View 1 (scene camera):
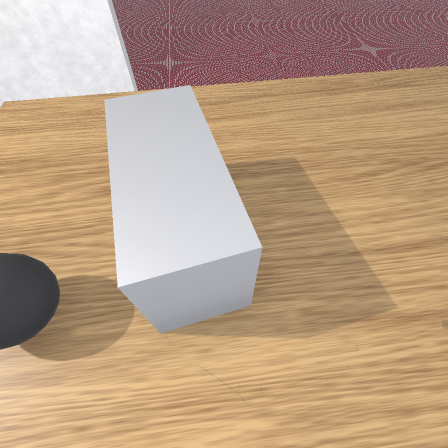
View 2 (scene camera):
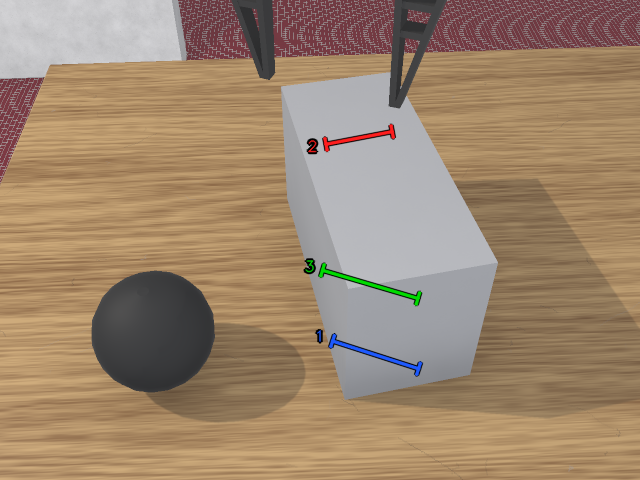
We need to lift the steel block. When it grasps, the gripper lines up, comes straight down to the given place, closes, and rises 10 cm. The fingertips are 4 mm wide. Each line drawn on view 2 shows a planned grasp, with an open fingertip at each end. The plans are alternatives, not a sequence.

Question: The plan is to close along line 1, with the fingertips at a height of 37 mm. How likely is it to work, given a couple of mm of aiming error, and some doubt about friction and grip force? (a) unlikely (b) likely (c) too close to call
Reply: a

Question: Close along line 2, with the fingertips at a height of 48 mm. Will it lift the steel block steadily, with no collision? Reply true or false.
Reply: false
